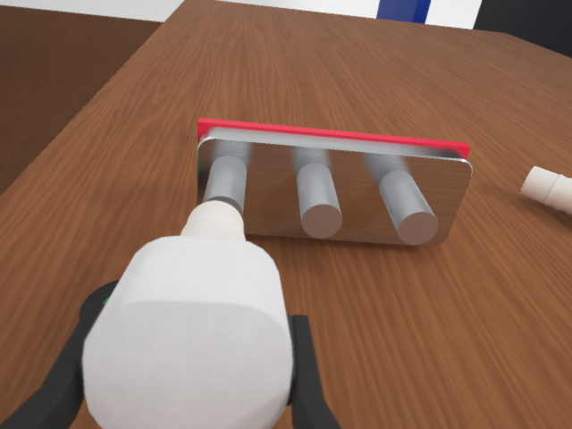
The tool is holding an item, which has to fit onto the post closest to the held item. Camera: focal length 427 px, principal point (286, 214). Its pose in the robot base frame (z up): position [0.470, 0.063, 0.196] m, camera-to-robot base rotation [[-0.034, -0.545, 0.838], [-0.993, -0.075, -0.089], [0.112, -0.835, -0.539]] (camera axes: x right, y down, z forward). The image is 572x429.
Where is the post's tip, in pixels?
(221, 214)
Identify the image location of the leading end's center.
(215, 227)
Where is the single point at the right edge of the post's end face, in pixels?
(242, 217)
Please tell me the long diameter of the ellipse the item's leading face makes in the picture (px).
57
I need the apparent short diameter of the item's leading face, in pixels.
52
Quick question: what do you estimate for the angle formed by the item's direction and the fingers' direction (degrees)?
15
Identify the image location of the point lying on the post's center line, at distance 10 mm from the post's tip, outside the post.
(219, 225)
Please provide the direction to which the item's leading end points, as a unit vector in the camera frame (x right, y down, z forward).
[-0.10, -0.32, 0.94]
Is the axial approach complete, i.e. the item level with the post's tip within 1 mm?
No
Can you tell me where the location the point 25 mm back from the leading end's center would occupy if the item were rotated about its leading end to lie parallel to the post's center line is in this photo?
(209, 261)
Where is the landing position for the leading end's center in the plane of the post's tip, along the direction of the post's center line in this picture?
(218, 211)
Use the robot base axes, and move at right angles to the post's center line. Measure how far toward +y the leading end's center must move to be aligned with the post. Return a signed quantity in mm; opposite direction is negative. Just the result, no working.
-1.6
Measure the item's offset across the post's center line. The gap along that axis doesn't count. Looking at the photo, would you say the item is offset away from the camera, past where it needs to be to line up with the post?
No
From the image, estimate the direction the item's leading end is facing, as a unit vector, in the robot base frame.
[0.97, 0.04, -0.25]
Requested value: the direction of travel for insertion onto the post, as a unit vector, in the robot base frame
[1.00, 0.00, 0.00]
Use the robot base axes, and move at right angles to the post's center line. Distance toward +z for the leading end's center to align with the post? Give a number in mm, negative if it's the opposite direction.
-1.6
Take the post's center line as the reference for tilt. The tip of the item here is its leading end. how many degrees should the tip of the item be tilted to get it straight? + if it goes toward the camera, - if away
+15°
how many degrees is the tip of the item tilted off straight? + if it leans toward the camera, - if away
-15°
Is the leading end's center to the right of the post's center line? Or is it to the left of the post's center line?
Left
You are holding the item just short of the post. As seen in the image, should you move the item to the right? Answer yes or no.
Yes
